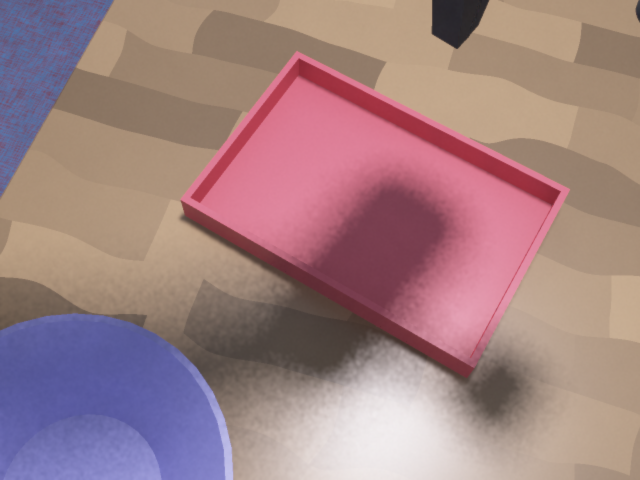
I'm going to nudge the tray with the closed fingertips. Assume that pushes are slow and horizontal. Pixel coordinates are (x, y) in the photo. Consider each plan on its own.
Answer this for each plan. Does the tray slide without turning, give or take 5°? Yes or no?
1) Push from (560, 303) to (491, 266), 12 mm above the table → Yes
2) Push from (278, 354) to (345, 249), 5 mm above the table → Yes
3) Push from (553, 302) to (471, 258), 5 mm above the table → Yes
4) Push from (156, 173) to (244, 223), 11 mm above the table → No
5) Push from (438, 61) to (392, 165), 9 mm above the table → Yes
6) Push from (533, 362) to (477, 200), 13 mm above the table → No
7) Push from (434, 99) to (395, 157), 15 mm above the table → Yes
